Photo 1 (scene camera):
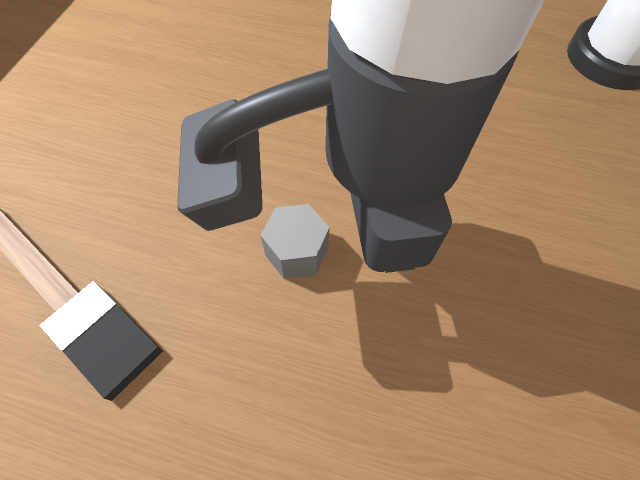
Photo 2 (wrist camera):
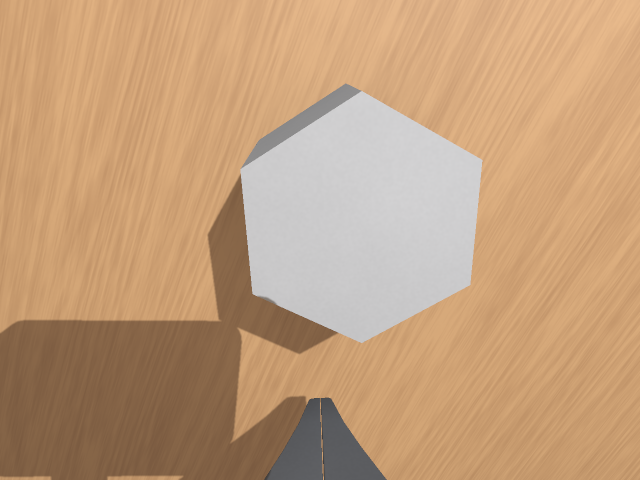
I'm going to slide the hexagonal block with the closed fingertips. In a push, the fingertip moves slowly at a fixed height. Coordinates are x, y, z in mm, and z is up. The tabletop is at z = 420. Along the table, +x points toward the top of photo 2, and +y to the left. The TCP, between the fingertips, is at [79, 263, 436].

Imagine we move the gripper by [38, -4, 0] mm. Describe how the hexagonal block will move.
It slides along with almost no turn.

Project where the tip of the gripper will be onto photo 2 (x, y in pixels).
[339, 270]

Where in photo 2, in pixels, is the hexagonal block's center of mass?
[353, 204]

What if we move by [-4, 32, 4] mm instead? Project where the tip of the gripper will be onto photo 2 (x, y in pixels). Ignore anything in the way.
[194, 427]

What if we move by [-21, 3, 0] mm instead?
[311, 463]

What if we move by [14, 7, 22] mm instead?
[287, 425]

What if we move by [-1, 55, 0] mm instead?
[107, 410]
